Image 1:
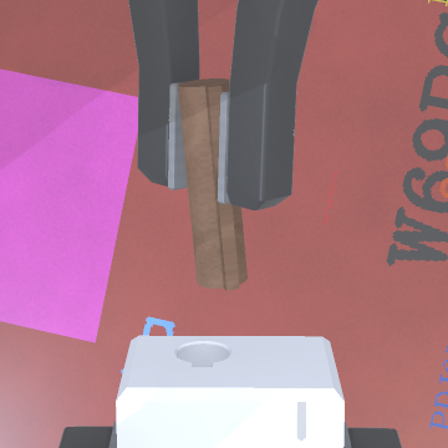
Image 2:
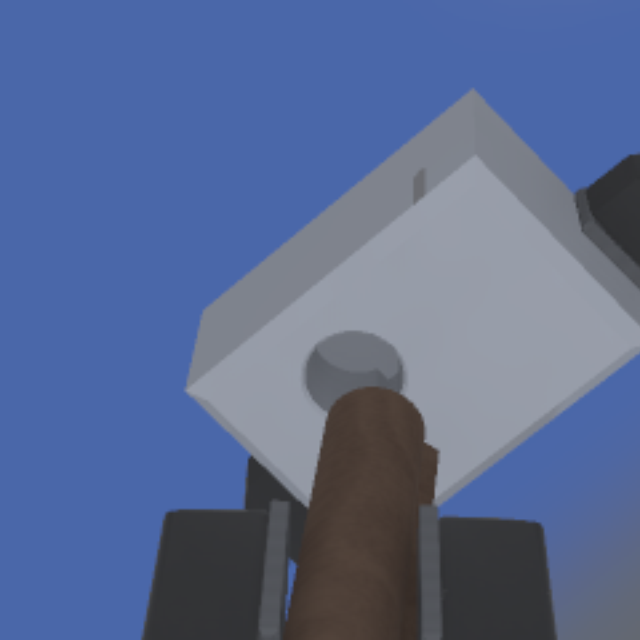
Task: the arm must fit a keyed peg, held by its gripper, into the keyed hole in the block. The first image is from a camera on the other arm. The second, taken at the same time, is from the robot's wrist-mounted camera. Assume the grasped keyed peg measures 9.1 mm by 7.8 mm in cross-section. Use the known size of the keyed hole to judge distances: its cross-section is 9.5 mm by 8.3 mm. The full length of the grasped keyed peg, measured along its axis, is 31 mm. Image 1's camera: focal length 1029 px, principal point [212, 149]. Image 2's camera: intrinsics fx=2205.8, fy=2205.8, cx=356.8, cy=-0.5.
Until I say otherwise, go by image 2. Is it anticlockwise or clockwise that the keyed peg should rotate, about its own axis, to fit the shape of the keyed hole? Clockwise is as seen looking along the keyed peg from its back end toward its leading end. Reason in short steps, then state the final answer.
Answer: Across its leading end, its midline runs from [324, 403] to [426, 455]
Matched to the keyed hole, that would run from [335, 391] to [414, 467]
So it's rolled about 19° anticlockwise
=> clockwise
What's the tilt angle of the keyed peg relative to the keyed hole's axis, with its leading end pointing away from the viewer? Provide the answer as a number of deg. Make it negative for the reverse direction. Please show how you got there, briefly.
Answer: If it were straight, the keyed peg would be seen about 30° from end-on
It's seen about 34° from end-on
Its back end leans 34 - 30 = 4° away from the viewer, so its leading end points toward the viewer
=> -4
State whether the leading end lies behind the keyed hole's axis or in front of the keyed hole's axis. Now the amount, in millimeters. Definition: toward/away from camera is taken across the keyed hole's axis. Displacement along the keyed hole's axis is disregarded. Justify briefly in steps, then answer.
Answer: Image 2: leading end at [375, 429], keyed hole at [354, 378]
Image 1: leading end at [222, 279], keyed hole at [203, 351]
Let g be the gap along the axis, d the offset away from image 2's camera, and s the offset to the right in image 2
s ≈ 2.0 mm
In image 2 it looks 3.8 mm out along the axis: 0.49 g + 0.87 d - 0.01 s = 3.8
In image 1 it looks 10.9 mm out along the axis: 0.92 g - 0.26 d - 0.29 s = 10.9
Solving: g = 11.8 mm, d = -2.3 mm
=> in front, 2.3 mm
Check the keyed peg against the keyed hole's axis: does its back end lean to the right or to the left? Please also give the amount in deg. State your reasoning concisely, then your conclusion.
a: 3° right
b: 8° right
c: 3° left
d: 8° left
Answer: Leading end at [375, 429]
20 mm back along its center line: [348, 592]
If it were straight, that would be at [366, 578]
The difference has a component of 17.0 px to the left
At about 14.4 px/mm, that's 17.0 / 14.4 = 1.2 mm
Its back end leans asin(1.2 / 20) = 3° that way, so its leading end points to the right
=> c
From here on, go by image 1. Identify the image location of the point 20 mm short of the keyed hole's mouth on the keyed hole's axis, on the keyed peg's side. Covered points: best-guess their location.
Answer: [202, 228]
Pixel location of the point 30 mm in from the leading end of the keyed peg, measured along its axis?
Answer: [204, 87]
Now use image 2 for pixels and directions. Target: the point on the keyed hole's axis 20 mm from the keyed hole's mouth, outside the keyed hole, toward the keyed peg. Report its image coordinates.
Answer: [344, 510]
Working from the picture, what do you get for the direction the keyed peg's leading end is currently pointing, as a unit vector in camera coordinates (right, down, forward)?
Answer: [0.10, -0.39, 0.92]
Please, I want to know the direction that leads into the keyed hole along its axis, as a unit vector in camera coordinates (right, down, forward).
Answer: [0.04, -0.33, 0.94]
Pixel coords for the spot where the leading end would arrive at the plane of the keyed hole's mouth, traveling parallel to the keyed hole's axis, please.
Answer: [379, 356]
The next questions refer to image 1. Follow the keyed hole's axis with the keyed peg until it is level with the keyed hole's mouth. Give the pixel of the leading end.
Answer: [222, 351]
